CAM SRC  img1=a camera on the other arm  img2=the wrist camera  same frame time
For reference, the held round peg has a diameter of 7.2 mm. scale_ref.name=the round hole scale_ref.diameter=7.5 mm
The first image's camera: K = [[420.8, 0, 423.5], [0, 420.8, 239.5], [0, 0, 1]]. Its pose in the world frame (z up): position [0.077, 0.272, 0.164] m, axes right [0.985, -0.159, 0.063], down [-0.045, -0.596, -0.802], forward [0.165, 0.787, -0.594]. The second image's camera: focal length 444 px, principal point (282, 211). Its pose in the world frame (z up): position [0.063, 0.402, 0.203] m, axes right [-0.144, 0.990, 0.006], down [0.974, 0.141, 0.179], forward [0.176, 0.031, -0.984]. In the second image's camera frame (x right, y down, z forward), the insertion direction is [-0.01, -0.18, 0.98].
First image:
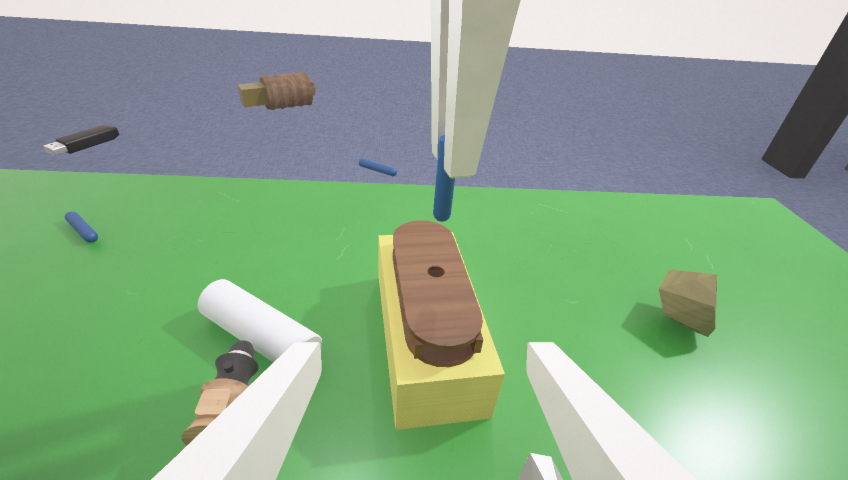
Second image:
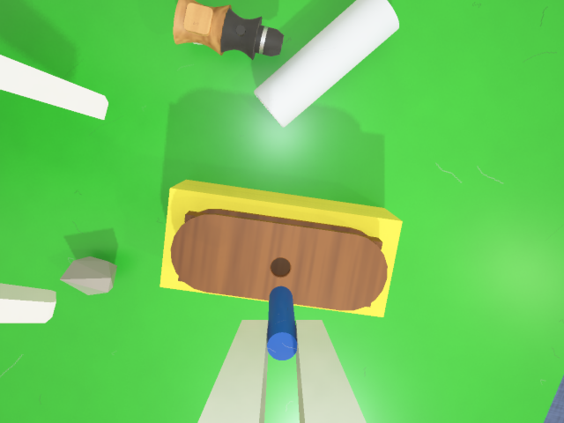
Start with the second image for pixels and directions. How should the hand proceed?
It's lined up and straight, so push it straight in.
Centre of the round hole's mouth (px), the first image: (435, 271)
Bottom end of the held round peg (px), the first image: (441, 220)
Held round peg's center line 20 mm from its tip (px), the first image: (445, 175)
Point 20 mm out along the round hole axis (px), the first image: (439, 234)
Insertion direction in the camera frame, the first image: [-0.06, 0.80, 0.59]
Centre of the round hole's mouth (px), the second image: (280, 267)
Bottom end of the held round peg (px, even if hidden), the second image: (280, 293)
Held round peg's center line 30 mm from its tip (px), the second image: (282, 337)
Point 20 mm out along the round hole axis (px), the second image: (280, 286)
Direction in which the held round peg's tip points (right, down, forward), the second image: [-0.01, -0.18, 0.98]
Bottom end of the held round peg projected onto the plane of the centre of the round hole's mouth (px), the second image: (280, 267)
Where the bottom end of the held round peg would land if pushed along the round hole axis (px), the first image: (435, 271)
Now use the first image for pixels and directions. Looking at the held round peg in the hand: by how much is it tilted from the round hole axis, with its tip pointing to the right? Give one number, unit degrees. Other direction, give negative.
0
